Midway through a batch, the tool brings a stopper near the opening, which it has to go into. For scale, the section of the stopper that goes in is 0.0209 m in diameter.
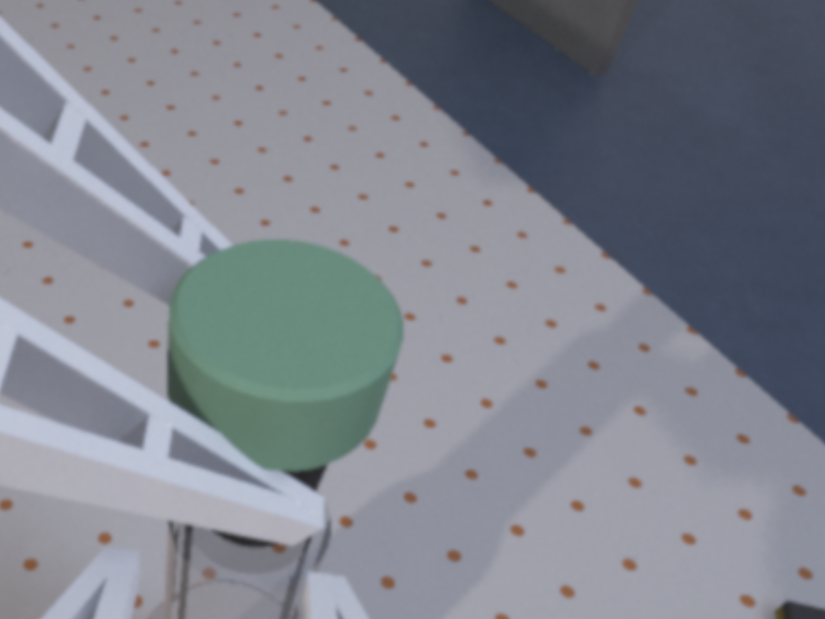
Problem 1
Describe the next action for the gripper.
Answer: It's lined up and straight, so guide it straight in.
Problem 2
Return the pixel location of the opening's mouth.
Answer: [249, 519]
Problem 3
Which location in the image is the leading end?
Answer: [252, 502]
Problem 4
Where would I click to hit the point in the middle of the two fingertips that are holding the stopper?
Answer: [310, 434]
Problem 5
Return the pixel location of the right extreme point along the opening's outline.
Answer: [313, 530]
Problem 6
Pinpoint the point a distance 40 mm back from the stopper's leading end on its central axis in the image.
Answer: [285, 315]
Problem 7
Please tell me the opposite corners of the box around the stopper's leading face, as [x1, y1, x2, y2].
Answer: [199, 460, 306, 547]
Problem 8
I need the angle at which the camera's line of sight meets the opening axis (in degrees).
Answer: 35°
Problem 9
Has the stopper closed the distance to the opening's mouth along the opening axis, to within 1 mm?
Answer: No
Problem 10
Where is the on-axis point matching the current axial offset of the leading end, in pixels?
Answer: [252, 502]
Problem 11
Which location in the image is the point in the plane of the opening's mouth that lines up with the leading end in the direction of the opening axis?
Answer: [249, 518]
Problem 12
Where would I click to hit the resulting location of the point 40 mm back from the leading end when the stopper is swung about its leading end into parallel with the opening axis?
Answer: [286, 315]
